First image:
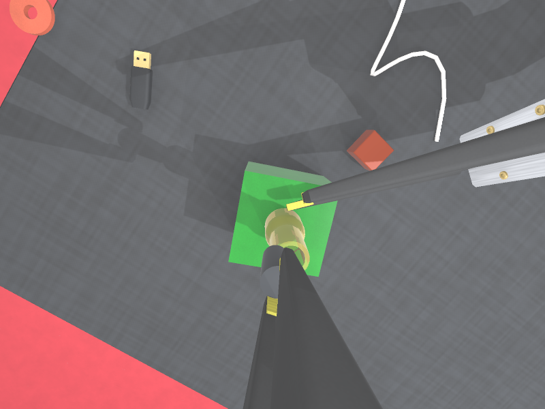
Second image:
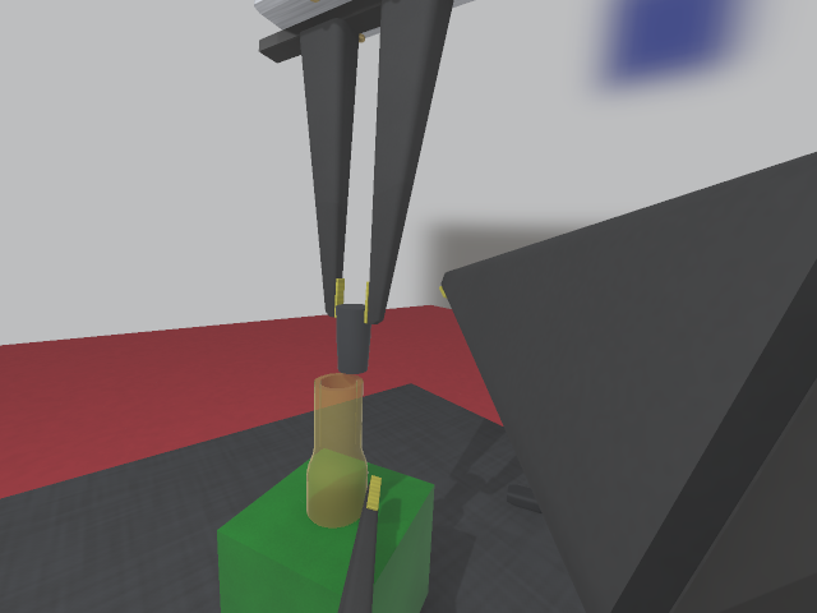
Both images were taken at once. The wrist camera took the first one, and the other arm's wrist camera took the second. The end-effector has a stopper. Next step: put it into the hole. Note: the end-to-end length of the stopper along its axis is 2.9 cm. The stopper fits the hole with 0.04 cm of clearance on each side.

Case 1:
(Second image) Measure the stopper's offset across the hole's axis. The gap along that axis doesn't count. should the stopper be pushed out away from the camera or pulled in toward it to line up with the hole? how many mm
pulled in toward the camera, 6.7 mm
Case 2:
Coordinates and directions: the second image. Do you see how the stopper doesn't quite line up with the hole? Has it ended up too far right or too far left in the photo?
It's ended up too far right.
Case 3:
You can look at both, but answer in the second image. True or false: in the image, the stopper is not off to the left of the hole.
True
